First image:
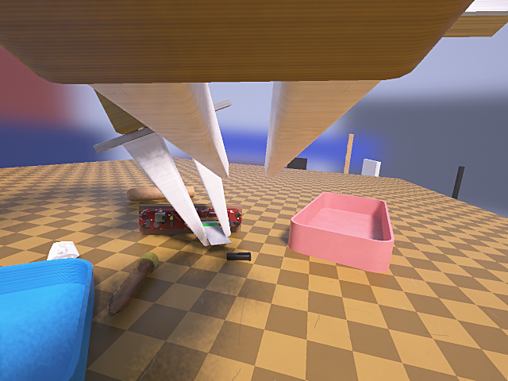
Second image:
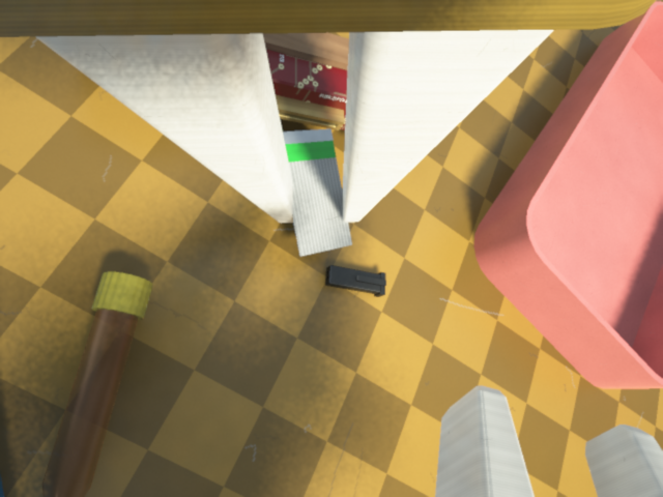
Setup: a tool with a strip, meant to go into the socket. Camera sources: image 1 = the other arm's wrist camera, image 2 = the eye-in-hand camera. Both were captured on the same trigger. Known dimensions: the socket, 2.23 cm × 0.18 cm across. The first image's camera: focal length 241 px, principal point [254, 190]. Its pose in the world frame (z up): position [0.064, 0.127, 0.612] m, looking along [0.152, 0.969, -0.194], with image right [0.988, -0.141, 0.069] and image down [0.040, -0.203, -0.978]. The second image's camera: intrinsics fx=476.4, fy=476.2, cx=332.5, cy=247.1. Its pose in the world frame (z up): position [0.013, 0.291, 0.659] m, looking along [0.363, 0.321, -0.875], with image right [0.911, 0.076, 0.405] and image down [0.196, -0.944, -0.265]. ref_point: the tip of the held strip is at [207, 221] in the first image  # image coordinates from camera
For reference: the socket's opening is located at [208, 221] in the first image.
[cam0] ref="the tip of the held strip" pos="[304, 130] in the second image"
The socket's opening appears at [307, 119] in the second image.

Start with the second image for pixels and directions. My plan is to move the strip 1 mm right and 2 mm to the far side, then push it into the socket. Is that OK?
Not yet. Swing the strip's rear end 10° left and 19° to the near side, pivoting on its tip. Turn it 6° counterclockwise, as seen from its rear end. Then make that move, and slide it straight in.
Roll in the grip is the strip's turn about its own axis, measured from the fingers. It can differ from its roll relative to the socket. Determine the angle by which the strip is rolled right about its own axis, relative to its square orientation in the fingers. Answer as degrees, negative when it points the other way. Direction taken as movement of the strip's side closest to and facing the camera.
32
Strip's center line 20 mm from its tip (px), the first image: [213, 231]
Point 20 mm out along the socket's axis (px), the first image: [209, 227]
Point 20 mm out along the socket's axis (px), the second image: [307, 173]
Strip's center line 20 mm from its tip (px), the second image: [315, 189]
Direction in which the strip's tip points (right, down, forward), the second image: [-0.18, -0.98, -0.05]
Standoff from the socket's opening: 5 mm
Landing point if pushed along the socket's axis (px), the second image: [304, 116]
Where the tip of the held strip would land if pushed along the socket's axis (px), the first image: [206, 219]
